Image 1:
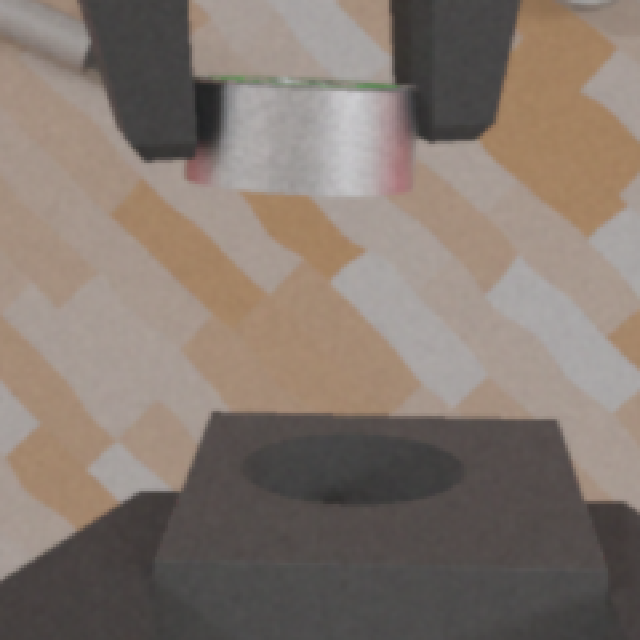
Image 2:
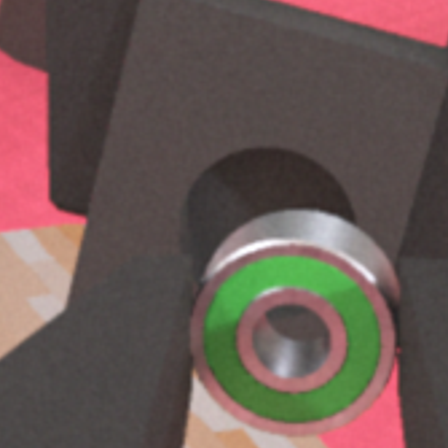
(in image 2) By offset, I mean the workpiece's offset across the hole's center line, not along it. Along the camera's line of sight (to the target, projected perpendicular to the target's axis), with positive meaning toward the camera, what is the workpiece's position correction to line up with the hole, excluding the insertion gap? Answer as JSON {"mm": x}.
{"mm": -1.9}
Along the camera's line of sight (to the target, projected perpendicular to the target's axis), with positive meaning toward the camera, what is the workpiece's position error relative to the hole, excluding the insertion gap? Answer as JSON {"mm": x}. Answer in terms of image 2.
{"mm": 1.9}
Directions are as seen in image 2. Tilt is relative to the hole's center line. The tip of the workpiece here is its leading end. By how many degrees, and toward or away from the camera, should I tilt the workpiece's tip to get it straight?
3 degrees, away from the camera.
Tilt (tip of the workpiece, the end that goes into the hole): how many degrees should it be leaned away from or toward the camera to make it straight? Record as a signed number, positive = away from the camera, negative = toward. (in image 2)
3°
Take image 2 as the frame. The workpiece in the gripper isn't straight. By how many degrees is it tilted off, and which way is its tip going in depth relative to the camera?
3°, tip toward the camera
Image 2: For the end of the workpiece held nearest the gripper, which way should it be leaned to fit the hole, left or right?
right
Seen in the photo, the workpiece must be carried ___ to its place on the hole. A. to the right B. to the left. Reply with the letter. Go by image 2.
B
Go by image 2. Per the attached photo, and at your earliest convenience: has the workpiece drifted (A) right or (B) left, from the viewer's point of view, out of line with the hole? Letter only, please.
A
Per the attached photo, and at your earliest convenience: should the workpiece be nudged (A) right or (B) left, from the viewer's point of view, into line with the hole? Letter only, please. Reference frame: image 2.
B
